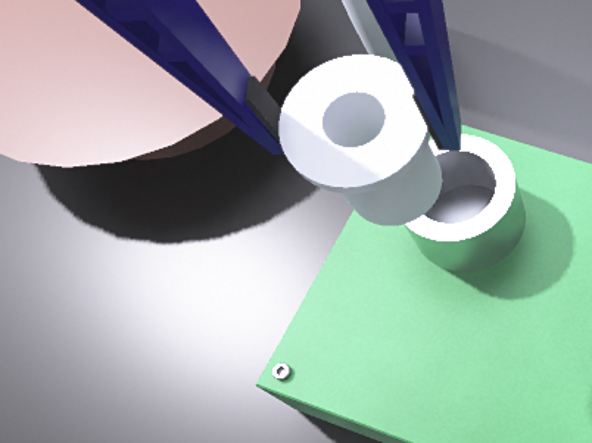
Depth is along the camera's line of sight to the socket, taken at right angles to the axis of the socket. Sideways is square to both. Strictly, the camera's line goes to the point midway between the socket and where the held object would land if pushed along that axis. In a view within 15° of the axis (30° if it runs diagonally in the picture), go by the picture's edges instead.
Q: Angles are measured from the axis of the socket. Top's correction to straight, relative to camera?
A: 4° away from the camera.
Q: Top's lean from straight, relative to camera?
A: 4° toward the camera.
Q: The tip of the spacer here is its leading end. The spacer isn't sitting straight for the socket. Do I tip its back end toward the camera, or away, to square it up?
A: Away
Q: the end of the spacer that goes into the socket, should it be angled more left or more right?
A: left
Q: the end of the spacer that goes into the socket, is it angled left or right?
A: right
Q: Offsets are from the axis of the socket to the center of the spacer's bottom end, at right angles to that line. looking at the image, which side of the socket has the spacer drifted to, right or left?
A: left
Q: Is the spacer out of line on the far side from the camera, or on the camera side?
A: On the camera side, 20.3 mm.
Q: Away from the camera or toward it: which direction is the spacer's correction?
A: Away from the camera.
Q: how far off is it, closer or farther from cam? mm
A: closer, 20.3 mm
